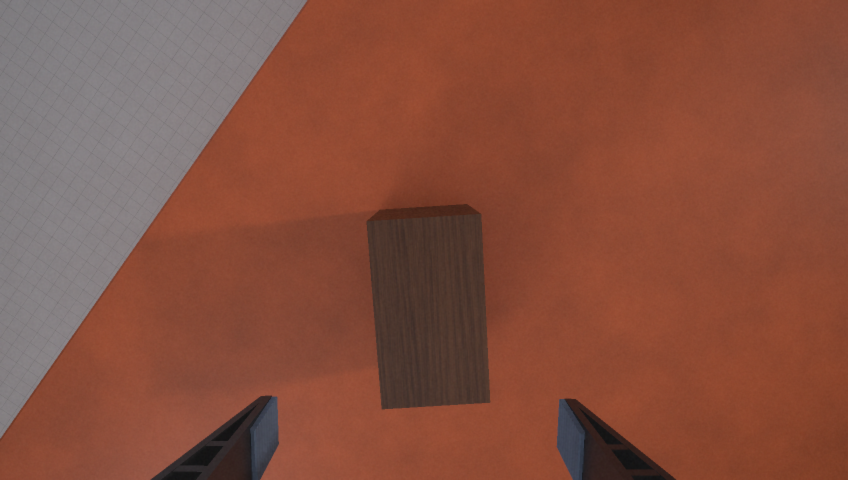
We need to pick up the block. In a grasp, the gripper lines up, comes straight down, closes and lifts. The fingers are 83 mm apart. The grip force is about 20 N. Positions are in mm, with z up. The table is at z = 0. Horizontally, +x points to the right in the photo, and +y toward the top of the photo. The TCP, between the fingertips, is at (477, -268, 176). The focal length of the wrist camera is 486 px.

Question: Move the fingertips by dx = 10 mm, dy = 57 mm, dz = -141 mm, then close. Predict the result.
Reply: It's held firmly, and lifts cleanly.

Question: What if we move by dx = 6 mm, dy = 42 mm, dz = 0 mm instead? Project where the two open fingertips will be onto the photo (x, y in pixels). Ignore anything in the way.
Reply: (294, 282) and (584, 285)

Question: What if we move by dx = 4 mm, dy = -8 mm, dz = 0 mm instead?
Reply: (291, 446) and (568, 448)

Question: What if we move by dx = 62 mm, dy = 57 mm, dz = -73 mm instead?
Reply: (467, 210) and (659, 213)

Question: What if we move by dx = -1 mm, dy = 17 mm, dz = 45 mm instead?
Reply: (204, 455) and (619, 459)

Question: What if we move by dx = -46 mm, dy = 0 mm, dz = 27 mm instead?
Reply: (56, 476) and (398, 479)

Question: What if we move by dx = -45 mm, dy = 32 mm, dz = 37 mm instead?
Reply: (9, 364) and (399, 368)

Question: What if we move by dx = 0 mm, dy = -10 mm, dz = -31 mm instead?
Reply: (304, 402) and (532, 404)
